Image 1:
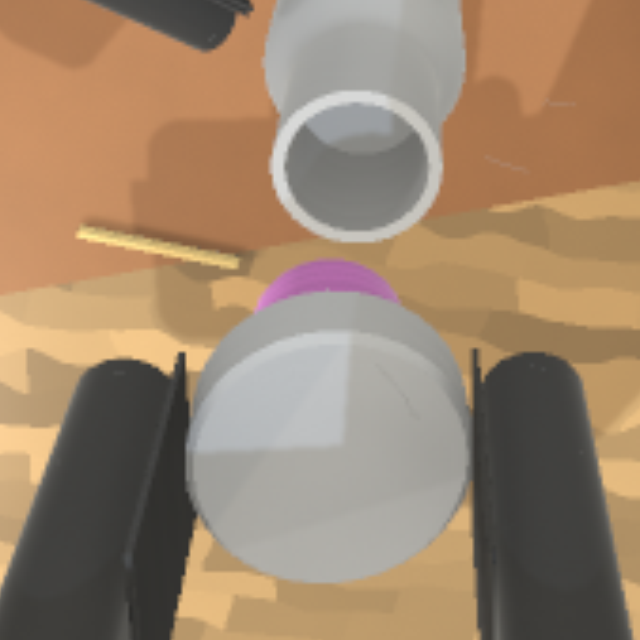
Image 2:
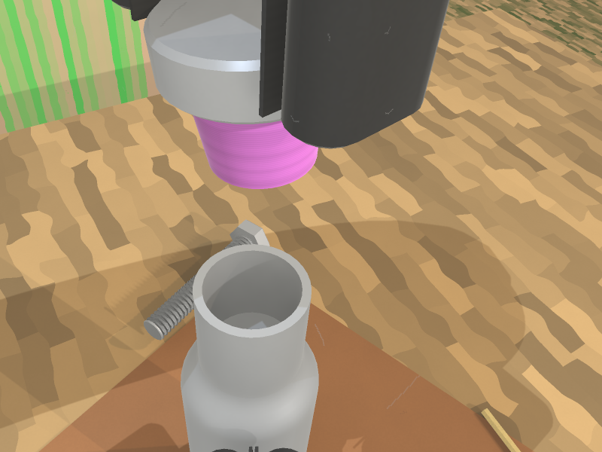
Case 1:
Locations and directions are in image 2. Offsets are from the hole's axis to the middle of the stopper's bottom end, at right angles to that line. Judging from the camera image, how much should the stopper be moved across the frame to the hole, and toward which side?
1.3 mm toward the left
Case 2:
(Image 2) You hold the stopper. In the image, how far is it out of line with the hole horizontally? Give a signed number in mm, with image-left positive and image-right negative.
-1.3 mm
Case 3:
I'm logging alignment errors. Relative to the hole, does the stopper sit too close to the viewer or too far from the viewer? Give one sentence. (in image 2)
It sits too close to the viewer.
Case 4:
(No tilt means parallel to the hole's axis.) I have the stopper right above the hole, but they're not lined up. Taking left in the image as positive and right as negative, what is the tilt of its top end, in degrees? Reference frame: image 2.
6°
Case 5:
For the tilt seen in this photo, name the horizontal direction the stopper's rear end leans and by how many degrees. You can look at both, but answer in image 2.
Left, 6°
